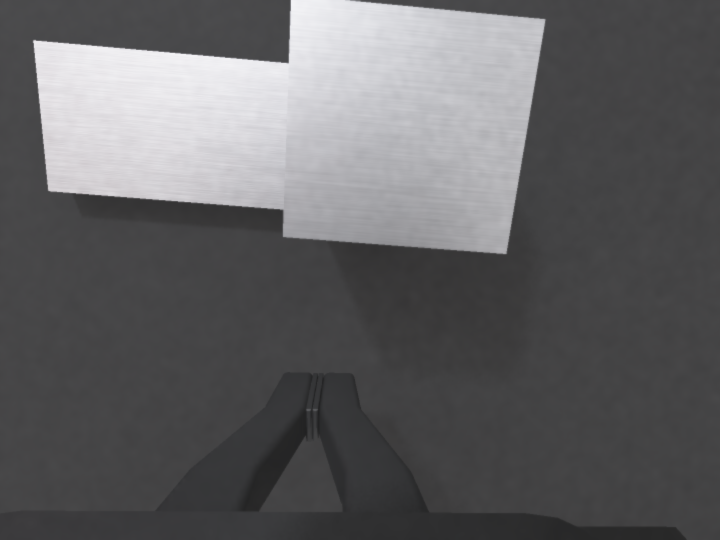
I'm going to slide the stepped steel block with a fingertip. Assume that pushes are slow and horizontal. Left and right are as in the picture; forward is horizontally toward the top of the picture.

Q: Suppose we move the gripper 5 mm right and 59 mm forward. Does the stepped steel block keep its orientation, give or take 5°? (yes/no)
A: yes

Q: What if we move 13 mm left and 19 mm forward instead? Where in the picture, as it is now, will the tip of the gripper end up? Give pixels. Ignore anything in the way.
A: [275, 332]

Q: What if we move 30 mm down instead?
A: [325, 347]

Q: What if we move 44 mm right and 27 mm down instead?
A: [438, 349]
